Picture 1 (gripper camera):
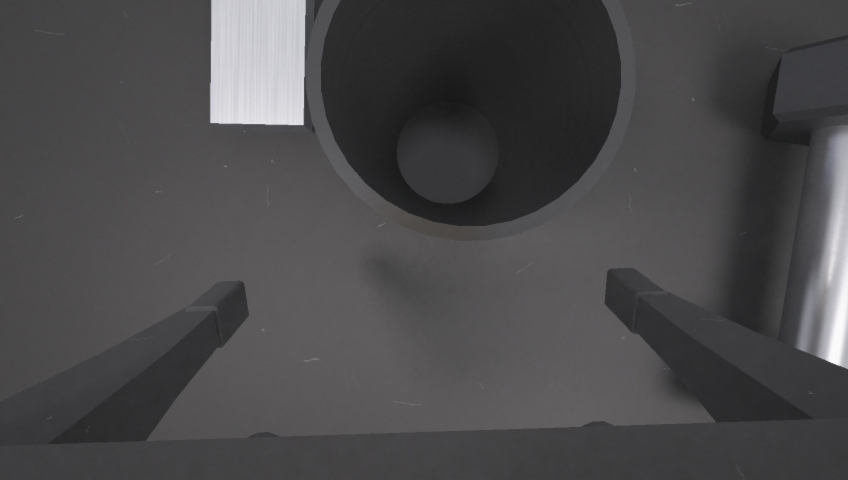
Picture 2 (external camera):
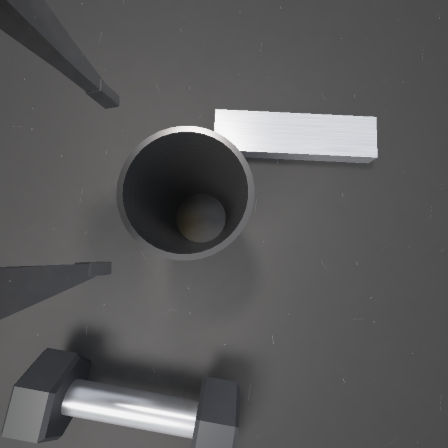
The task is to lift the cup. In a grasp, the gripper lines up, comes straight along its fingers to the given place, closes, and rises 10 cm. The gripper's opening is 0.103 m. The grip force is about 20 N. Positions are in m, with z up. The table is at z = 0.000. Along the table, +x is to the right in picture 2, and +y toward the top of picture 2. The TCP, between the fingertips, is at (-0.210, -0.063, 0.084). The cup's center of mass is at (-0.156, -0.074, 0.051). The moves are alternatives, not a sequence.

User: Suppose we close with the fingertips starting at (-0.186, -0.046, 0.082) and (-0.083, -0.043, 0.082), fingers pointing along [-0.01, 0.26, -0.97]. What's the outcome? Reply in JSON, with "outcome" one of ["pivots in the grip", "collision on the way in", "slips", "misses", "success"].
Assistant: {"outcome": "collision on the way in"}

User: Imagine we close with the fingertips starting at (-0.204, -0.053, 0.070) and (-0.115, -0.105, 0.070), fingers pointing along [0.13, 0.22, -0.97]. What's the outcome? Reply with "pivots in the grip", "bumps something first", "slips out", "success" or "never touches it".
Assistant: success

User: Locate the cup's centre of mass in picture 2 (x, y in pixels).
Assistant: (195, 208)

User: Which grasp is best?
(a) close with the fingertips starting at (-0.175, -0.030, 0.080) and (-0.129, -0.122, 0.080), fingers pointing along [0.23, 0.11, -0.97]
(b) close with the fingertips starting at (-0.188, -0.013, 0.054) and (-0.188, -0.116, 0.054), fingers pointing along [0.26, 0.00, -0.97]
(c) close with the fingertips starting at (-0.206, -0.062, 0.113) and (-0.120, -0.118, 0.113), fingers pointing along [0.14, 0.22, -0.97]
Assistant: (a)

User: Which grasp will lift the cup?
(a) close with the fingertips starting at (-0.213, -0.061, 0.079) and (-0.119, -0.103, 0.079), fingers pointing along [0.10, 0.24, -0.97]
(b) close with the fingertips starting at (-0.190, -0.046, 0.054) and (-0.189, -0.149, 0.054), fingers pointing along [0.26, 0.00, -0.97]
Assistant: (a)

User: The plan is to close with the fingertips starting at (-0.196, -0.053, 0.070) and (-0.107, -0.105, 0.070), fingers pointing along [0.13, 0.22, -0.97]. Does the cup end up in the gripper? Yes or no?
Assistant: Yes

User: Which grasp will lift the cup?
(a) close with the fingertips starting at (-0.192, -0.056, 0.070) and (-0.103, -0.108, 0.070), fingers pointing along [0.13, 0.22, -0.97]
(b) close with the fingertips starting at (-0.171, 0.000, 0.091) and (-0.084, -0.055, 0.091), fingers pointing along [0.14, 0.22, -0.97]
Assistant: (a)

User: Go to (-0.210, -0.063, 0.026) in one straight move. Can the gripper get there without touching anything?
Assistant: Yes

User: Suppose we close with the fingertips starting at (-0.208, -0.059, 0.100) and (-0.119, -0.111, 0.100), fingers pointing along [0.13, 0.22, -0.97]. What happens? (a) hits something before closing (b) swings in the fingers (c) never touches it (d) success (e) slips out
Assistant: d
